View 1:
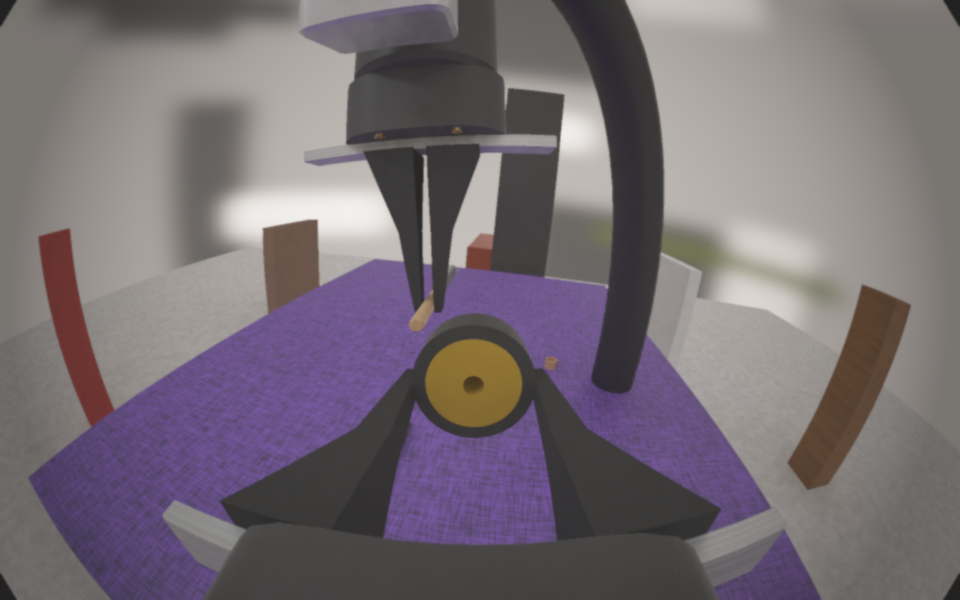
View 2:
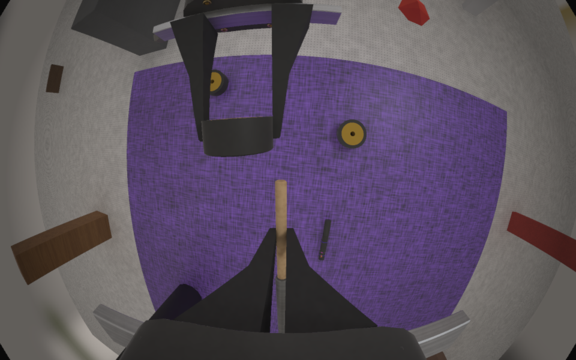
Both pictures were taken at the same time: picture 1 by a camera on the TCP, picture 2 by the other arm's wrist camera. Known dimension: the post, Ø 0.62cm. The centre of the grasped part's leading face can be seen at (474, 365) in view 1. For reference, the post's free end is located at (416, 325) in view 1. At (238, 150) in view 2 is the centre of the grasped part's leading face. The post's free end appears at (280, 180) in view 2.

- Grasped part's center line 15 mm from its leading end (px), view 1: (473, 381)
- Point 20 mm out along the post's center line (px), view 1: (405, 343)
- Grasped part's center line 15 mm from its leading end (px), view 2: (237, 124)
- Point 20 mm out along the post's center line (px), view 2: (280, 142)
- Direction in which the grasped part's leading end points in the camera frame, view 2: [0.01, 0.95, 0.31]
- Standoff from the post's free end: 15 mm
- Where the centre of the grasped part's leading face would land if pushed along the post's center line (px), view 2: (239, 176)
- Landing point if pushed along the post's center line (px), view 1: (476, 350)

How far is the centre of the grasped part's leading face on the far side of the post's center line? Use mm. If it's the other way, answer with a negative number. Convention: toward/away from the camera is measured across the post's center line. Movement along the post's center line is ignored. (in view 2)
14

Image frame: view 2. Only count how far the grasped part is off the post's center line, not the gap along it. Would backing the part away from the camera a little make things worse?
Yes

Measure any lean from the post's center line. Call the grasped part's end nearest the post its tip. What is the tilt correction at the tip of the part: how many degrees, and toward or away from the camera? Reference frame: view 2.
4° toward the camera

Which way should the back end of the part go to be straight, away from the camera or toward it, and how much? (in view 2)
Away from the camera, 4 degrees.

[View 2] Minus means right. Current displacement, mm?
23 mm
